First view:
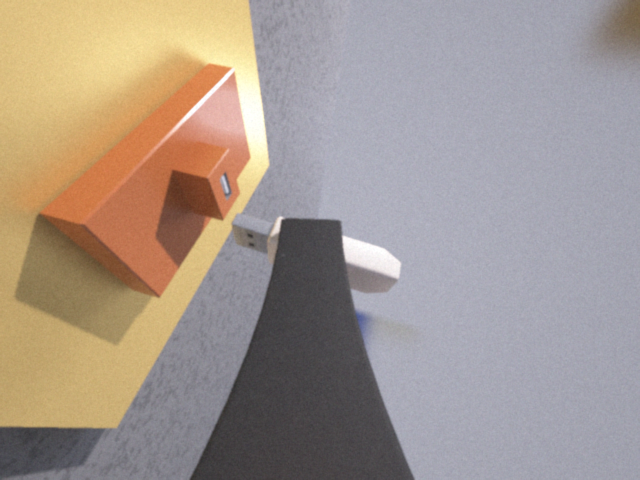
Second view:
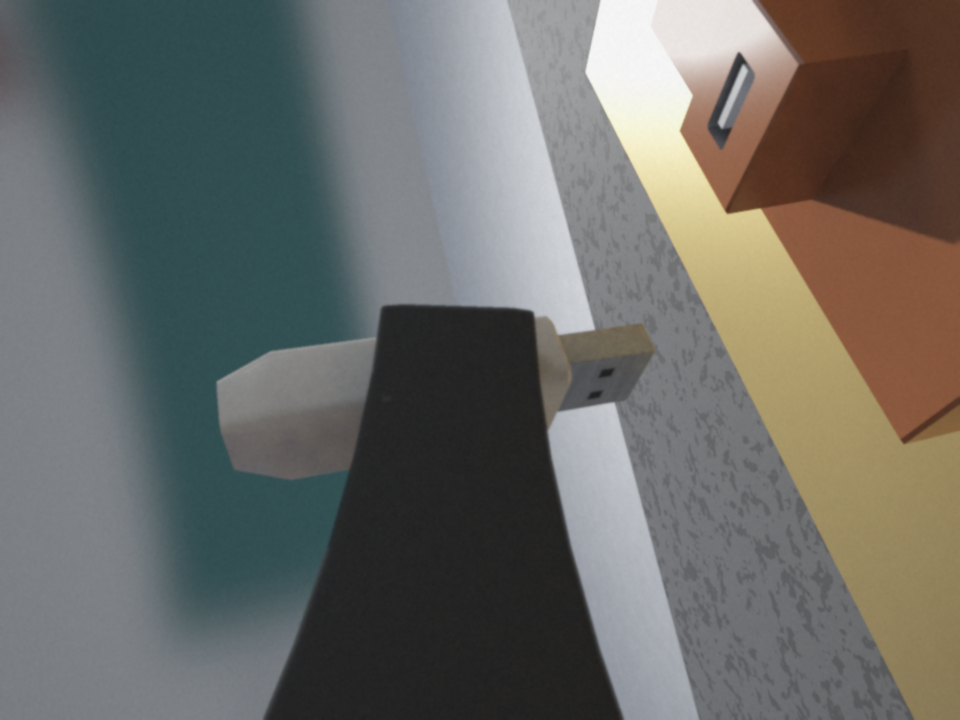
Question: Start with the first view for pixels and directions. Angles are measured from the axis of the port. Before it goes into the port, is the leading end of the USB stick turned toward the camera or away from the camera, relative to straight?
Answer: toward

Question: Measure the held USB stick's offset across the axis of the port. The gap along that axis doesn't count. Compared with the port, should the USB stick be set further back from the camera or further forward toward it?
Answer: Further back

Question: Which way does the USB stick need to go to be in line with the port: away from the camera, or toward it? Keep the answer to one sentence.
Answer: It needs to go away from the camera.

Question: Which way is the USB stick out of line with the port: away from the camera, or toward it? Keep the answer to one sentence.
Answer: It is out of line toward the camera.

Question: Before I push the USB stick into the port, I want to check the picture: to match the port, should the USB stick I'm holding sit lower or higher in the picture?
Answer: higher

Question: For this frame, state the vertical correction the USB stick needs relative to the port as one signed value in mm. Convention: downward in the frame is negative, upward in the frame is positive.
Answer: +13.8 mm

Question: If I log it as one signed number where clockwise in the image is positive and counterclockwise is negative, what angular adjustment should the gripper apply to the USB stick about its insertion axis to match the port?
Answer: 2°

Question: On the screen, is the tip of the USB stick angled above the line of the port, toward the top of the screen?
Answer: Yes

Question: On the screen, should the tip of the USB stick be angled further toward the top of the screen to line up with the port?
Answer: No

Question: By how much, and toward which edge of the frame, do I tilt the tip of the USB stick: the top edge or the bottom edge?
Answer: 3° toward the bottom edge
